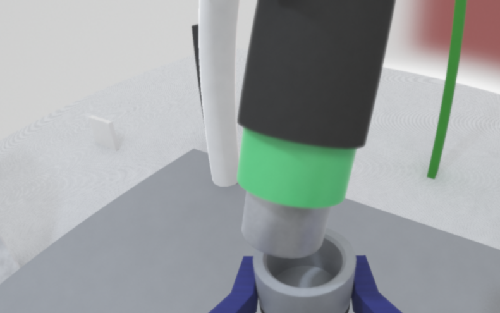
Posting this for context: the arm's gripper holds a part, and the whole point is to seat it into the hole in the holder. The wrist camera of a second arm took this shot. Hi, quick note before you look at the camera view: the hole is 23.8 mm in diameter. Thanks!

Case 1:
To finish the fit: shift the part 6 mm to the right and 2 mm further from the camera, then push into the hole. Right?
Not yet. Tilt the part's rear end 12° to the left and 12° nearer to the camera, pivoting on its tip. Then make that move, and slide it straight in.
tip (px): [281, 236]
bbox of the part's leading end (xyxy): [243, 219, 319, 258]
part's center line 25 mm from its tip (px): [297, 152]
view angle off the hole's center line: 46°
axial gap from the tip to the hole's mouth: 10 mm
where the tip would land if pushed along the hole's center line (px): [283, 262]
